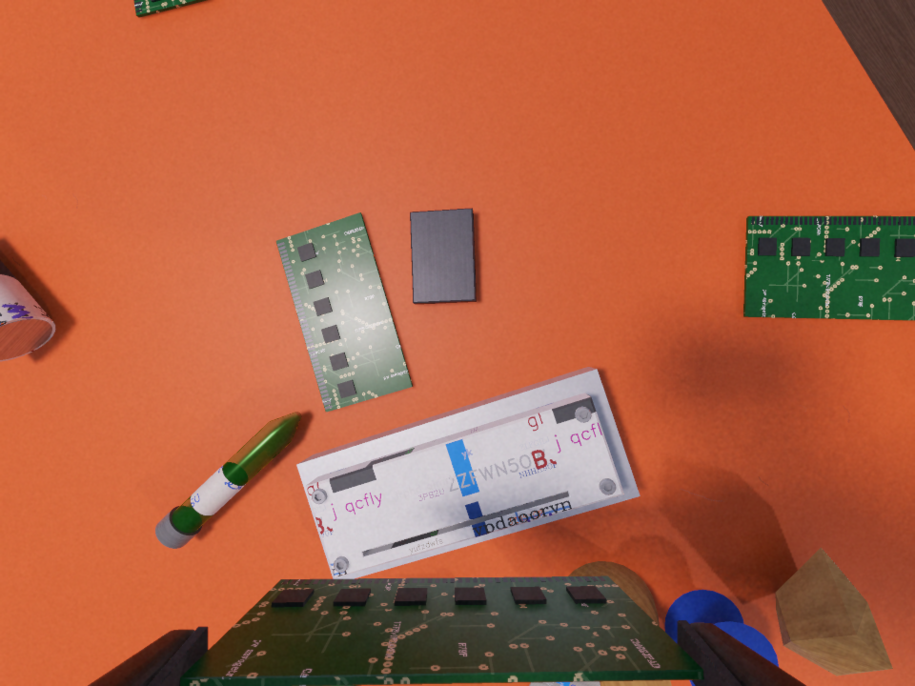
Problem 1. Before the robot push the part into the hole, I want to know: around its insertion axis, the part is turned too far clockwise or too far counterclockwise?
Too far clockwise
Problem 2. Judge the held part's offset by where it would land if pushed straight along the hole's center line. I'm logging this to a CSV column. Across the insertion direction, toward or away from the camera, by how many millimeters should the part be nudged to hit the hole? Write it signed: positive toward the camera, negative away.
-10.3
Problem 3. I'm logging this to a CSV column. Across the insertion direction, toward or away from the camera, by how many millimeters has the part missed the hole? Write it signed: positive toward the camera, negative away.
10.3
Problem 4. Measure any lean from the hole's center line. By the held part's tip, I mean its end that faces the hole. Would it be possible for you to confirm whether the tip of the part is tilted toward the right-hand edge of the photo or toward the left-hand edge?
It is tilted toward the left-hand edge.
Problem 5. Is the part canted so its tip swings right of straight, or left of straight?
Left
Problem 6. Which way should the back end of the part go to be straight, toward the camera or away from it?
Away from the camera, by 11.3°.
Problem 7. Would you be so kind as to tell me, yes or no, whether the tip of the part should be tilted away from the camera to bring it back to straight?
No
